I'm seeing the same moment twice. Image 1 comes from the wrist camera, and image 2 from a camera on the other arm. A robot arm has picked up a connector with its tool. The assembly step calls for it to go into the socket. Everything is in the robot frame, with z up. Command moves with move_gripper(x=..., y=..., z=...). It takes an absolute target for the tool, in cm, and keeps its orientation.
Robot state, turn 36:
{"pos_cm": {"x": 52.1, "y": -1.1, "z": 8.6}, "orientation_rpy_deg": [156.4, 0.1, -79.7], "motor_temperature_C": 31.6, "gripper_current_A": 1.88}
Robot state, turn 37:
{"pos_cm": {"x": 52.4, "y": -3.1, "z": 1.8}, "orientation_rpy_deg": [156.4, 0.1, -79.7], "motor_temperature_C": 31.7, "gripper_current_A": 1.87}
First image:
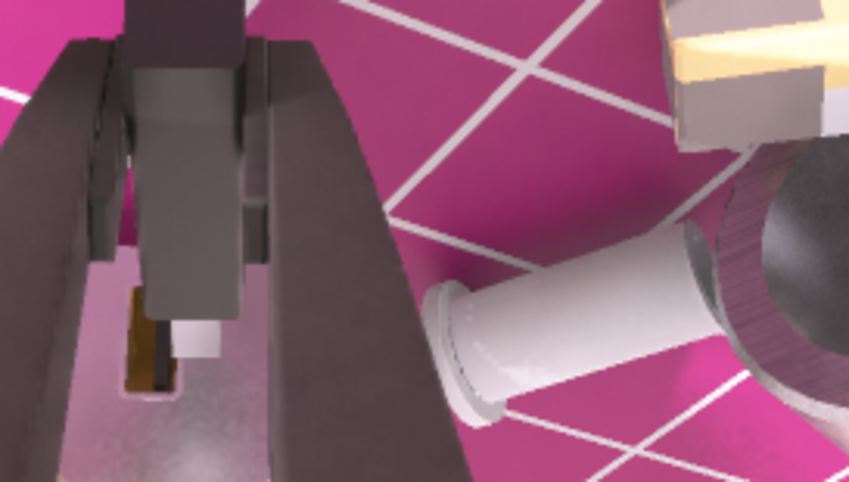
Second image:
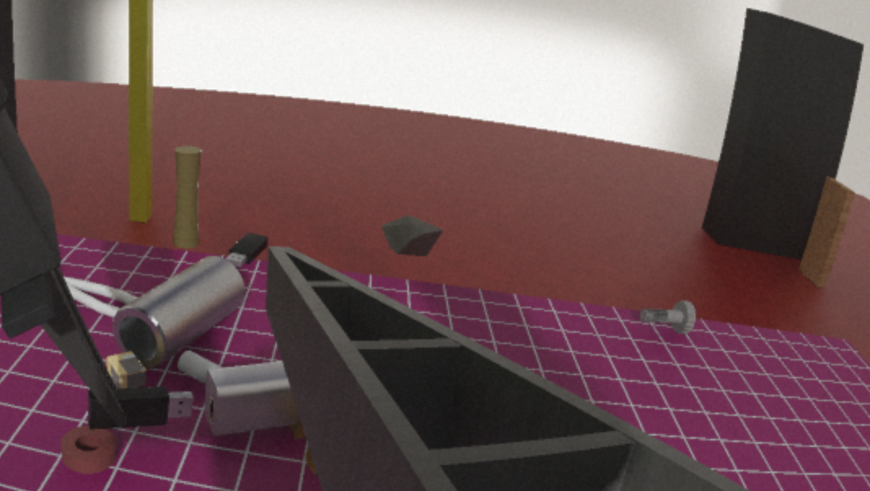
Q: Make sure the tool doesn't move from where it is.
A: move_gripper(x=52.4, y=-3.1, z=1.8)
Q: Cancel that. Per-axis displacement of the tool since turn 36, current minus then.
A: {"x": 0.3, "y": -2.0, "z": -6.8}
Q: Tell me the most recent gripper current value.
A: 1.87 A
